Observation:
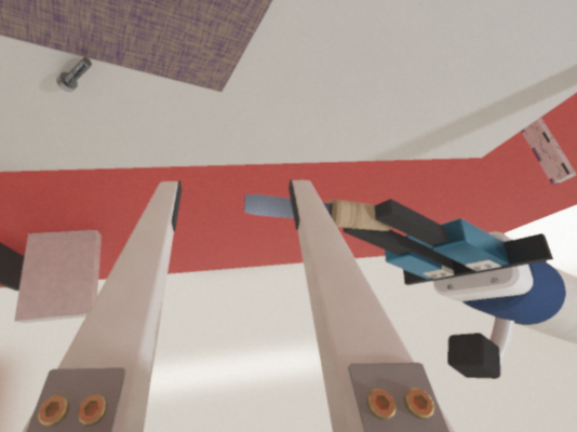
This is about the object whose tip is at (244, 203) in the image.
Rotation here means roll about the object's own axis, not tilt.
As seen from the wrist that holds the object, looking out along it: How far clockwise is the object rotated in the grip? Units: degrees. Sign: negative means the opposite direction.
-19

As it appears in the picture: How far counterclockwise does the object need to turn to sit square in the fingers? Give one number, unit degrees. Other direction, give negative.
19
